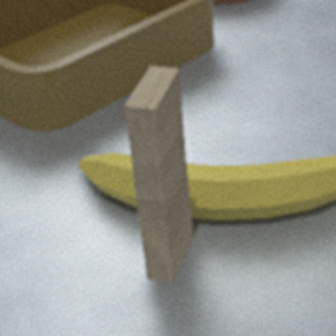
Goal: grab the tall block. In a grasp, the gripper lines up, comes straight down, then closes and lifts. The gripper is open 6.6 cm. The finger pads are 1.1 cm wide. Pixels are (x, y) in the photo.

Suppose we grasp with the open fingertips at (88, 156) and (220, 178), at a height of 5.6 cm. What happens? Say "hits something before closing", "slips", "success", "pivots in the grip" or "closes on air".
success
